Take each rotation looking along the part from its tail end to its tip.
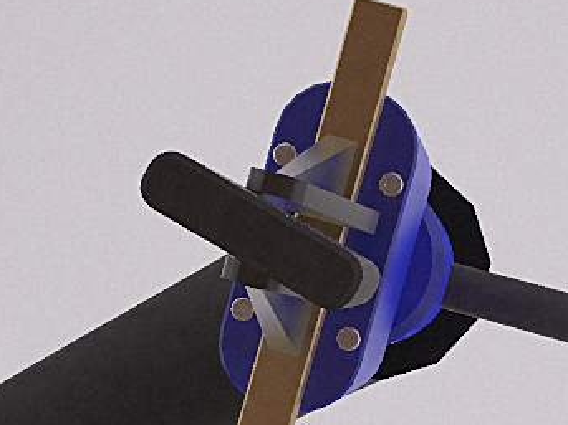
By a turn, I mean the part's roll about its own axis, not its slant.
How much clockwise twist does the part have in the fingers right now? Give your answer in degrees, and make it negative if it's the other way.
-15
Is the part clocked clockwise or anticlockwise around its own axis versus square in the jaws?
Anticlockwise
